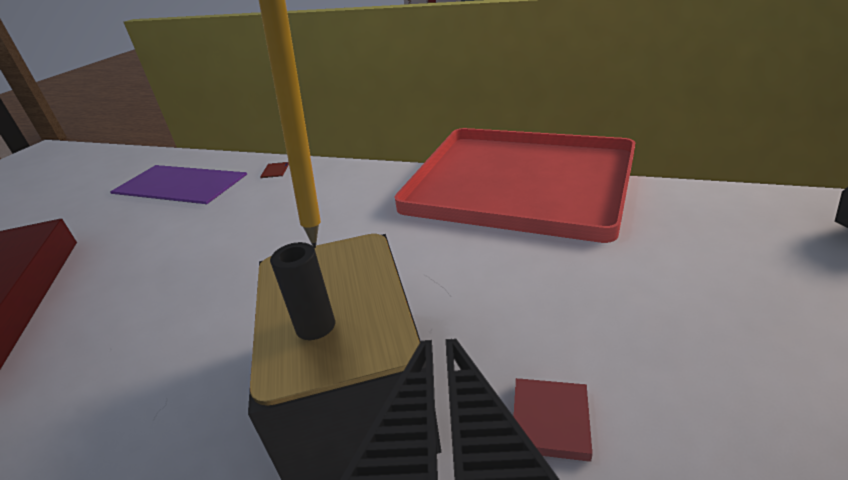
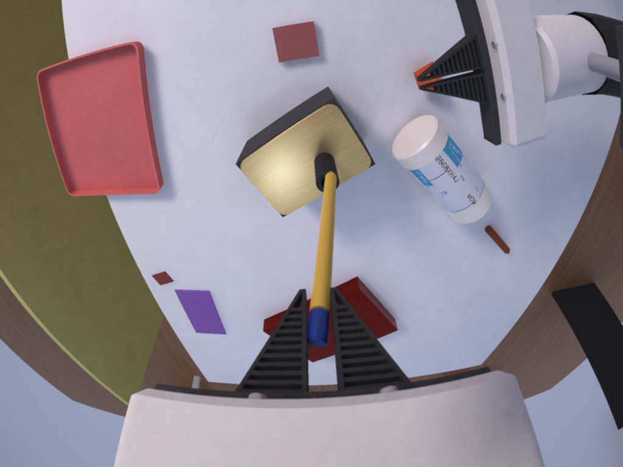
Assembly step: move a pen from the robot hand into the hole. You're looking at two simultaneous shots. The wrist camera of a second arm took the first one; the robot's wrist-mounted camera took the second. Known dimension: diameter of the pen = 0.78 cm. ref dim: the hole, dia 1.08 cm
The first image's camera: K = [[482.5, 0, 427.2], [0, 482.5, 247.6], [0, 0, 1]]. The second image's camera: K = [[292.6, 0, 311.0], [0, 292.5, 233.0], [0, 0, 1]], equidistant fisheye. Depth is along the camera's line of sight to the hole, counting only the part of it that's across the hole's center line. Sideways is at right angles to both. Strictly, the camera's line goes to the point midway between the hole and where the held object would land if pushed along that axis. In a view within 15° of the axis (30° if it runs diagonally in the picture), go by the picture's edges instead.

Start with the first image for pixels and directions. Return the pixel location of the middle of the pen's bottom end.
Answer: (314, 247)

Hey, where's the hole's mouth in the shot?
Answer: (292, 254)

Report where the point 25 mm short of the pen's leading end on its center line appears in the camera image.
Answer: (304, 188)

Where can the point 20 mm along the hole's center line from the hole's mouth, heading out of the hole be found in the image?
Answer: (278, 212)

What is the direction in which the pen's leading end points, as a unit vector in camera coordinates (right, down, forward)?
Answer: [0.03, 0.87, 0.50]

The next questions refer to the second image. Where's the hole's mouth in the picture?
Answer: (327, 183)

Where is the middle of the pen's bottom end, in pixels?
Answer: (331, 170)

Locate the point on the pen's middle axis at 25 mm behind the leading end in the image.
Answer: (330, 186)

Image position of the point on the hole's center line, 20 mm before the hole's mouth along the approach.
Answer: (329, 196)

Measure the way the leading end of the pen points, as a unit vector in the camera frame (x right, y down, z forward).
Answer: [0.09, -0.59, 0.80]

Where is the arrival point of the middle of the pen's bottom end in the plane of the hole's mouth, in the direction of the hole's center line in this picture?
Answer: (330, 167)

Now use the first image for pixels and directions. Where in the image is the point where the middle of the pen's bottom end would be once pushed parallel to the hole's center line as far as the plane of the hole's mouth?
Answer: (318, 261)

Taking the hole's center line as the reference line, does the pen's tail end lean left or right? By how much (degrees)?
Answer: right, 5°

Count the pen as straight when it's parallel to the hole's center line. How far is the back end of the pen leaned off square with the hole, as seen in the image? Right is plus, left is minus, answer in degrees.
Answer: 5°

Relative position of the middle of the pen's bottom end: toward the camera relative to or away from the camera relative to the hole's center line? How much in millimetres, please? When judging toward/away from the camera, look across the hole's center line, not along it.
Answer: toward, 10.3 mm

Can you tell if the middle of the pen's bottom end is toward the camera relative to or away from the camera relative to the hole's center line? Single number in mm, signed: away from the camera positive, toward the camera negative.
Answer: -10.3

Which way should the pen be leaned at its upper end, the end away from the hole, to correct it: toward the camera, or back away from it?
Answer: Toward the camera

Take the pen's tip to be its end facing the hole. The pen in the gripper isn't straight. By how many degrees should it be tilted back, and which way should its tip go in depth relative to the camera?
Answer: 4°, tip away from the camera

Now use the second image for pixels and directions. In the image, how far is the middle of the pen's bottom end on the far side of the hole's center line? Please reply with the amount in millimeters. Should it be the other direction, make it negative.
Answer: -13.0

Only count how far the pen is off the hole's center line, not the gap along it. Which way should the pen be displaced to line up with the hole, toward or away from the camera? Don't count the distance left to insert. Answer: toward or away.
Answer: away

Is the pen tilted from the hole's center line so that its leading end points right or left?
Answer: right

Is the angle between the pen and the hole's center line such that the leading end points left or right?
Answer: right
